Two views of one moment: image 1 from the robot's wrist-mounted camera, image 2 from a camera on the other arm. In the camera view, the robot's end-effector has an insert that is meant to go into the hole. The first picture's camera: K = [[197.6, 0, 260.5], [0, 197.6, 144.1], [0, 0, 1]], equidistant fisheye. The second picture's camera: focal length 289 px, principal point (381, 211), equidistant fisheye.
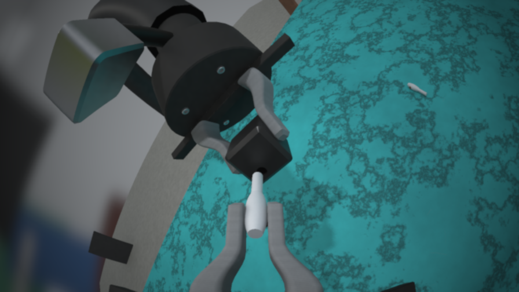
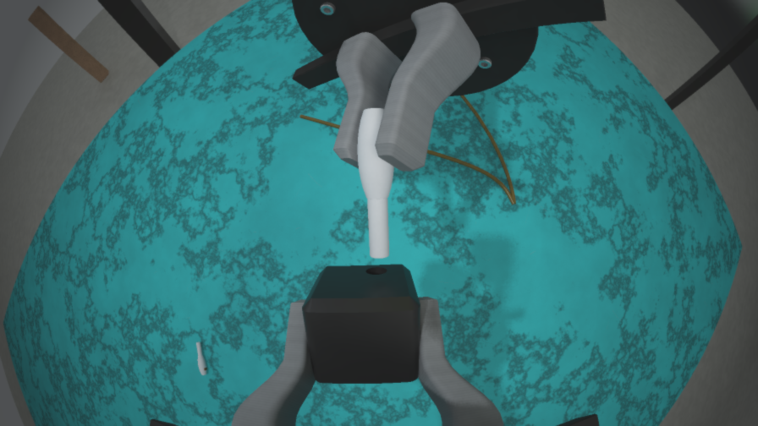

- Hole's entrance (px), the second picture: (376, 270)
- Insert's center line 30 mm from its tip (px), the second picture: (375, 143)
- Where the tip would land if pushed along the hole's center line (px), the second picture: (380, 273)
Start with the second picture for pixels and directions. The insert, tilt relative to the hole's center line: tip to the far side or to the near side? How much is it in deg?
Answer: 0.0°
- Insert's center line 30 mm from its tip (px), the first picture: (255, 216)
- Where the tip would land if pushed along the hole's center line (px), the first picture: (257, 170)
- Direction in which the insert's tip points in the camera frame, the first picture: [0.01, -0.41, 0.91]
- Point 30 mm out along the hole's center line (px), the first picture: (261, 209)
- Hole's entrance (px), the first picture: (261, 171)
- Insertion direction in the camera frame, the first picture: [0.01, -0.41, 0.91]
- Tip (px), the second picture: (379, 255)
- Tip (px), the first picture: (257, 176)
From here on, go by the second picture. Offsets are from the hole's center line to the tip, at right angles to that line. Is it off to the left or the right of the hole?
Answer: right
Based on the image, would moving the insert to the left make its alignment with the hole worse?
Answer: No
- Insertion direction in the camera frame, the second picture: [0.03, 0.99, 0.15]
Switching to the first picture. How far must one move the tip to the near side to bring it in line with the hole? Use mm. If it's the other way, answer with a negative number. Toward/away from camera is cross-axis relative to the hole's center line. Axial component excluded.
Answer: -0.6
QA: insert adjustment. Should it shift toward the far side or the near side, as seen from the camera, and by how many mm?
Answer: Far side, 0.6 mm
